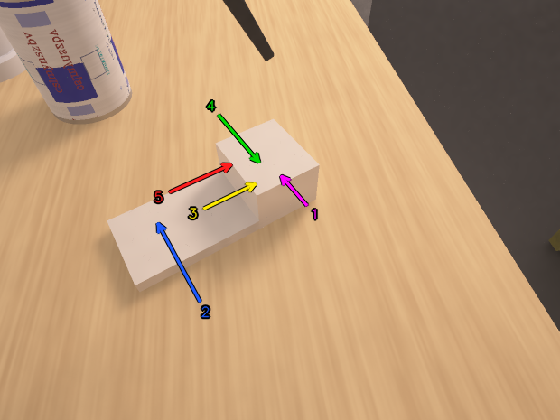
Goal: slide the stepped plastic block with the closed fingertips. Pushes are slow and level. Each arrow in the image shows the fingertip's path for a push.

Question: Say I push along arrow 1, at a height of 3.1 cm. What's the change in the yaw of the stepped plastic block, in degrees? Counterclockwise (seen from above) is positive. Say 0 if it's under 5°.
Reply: 10
